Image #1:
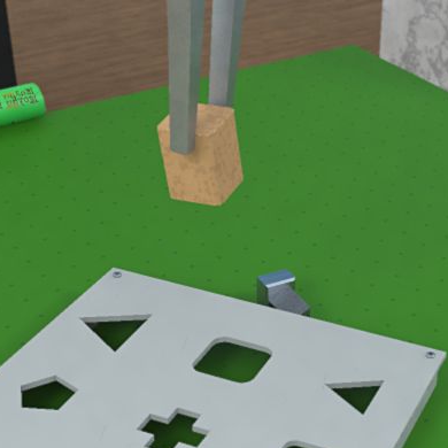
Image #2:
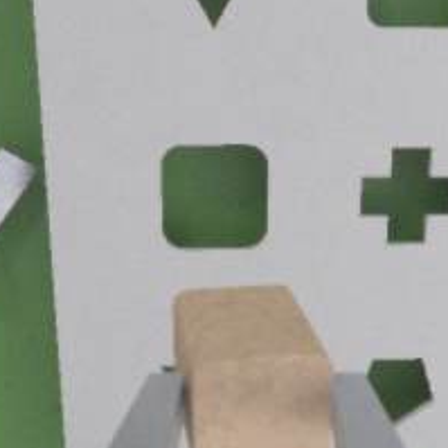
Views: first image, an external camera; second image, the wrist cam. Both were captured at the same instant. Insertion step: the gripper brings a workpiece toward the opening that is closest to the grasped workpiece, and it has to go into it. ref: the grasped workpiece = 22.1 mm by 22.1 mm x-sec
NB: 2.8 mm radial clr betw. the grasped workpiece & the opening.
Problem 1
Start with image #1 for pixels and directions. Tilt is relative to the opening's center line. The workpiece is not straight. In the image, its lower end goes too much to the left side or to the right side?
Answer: right
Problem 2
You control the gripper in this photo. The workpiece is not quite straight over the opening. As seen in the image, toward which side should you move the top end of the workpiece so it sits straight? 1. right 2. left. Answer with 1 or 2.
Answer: 1
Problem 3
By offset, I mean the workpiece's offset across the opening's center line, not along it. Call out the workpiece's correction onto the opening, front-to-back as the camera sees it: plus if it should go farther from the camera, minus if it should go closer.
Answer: -4 mm
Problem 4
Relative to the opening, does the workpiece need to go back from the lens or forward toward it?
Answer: Forward toward the lens, 4 mm.
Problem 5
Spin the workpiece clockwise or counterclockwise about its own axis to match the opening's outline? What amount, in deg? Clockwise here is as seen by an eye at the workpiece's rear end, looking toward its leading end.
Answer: 0 degrees
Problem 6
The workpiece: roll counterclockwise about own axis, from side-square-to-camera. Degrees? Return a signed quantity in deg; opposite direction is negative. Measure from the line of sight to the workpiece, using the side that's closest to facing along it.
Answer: -31
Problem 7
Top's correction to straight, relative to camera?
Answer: 3° away from the camera.
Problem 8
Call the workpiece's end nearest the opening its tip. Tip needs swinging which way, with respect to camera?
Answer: Toward the camera.
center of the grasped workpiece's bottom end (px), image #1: (207, 187)
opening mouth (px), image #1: (232, 359)
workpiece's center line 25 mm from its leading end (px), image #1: (197, 128)
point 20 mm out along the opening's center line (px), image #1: (231, 319)
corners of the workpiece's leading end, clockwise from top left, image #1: (194, 169), (245, 177), (220, 206), (167, 198)
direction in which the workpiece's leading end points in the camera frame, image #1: [0.04, 0.77, 0.63]
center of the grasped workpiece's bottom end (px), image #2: (233, 342)
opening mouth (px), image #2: (215, 198)
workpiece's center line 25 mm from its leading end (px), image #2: (258, 408)
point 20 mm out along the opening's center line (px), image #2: (218, 217)
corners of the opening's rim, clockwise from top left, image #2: (159, 144), (269, 144), (267, 249), (162, 250)
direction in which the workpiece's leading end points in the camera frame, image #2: [-0.18, -0.43, 0.89]
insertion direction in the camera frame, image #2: [-0.08, -0.37, 0.93]
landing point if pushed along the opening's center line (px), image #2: (216, 232)
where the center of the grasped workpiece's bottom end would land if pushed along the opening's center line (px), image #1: (212, 354)
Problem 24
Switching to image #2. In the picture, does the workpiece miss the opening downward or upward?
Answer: It misses downward in the picture.
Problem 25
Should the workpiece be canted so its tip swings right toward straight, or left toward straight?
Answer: Right
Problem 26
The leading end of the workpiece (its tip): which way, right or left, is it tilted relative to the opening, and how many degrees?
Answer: Left, 6°
